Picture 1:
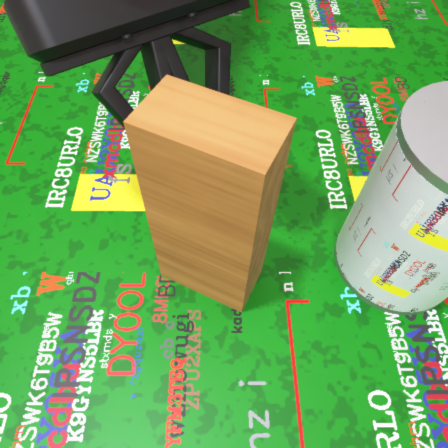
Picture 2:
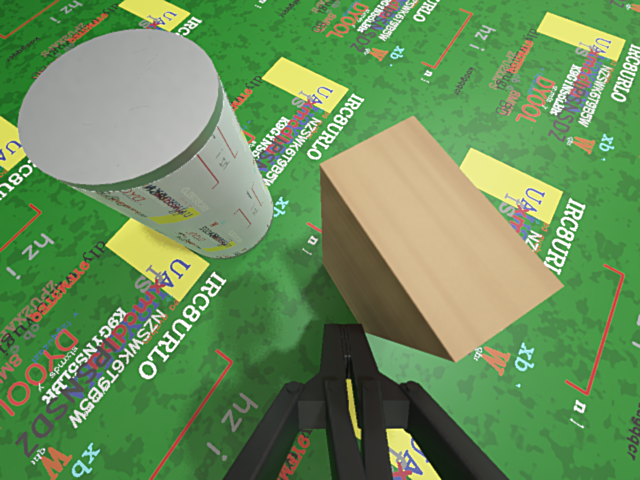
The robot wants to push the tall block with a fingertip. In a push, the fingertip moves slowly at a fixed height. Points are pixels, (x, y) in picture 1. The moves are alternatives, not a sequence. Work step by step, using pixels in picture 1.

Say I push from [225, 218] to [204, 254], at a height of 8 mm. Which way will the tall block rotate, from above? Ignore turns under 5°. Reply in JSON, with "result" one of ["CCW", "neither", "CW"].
Center of mass: [211, 216]
Looking along the push, its line passes 8 mm right of the center of mass.
Pushing on the right turns it counterclockwise.
Answer: {"result": "CCW"}

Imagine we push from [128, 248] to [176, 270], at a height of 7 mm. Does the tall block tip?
Center of mass: [211, 216]
The push is 7 mm up, and the edge of the base is 29 mm past the center of mass.
Tipping takes table friction over about 4.1, and most tables have less.
Answer: No
